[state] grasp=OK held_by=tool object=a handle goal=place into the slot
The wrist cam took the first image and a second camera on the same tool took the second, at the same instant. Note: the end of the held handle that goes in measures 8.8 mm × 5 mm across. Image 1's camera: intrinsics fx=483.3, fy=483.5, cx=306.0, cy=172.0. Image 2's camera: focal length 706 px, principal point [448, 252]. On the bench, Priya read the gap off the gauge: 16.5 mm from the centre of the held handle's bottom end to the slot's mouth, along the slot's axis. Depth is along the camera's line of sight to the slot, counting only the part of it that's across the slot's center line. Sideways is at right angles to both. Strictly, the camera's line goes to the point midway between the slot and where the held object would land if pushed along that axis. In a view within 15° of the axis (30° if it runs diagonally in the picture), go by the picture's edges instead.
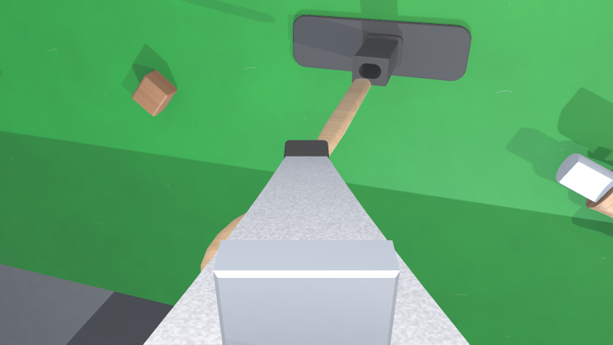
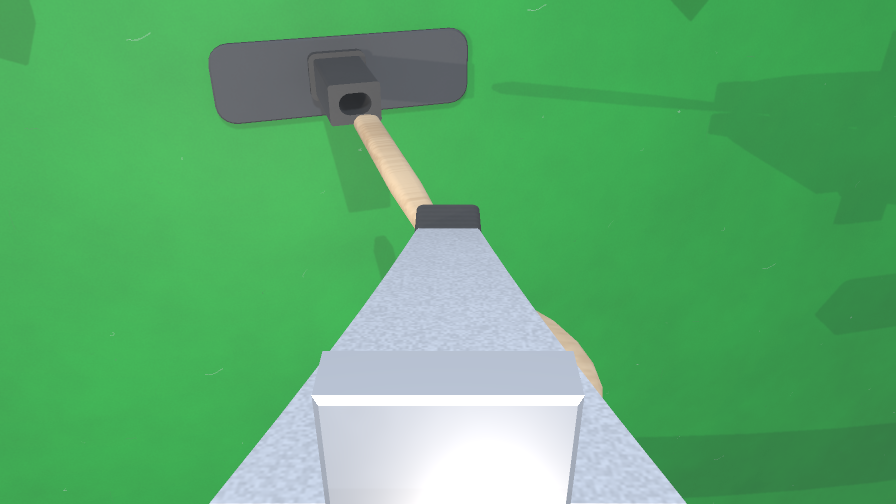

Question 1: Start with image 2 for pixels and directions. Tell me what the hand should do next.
It's lined up and straight, so push it straight in.
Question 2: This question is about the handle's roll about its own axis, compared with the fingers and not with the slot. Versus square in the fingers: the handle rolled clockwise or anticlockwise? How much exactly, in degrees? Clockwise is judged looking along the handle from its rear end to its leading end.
0 degrees
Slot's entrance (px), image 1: [369, 71]
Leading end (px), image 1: [363, 81]
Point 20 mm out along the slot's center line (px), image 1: [362, 83]
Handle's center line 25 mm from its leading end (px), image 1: [352, 99]
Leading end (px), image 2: [364, 119]
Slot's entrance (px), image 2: [355, 103]
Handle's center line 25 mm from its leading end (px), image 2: [380, 145]
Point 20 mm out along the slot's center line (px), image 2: [366, 122]
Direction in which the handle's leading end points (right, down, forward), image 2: [-0.29, -0.48, 0.83]
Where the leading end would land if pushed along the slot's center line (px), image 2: [355, 103]
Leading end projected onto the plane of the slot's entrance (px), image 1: [369, 71]
